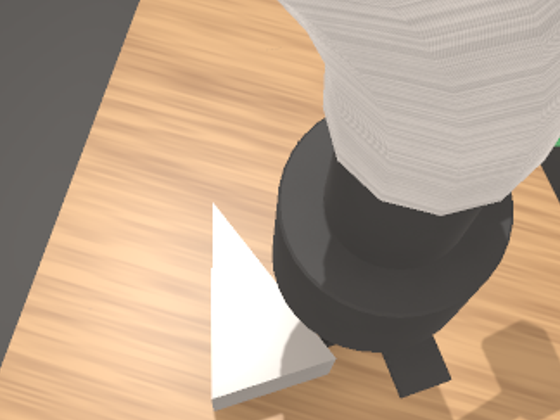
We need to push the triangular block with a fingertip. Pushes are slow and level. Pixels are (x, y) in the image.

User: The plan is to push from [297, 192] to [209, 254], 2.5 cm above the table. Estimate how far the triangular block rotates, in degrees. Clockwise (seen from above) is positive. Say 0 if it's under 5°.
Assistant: -24
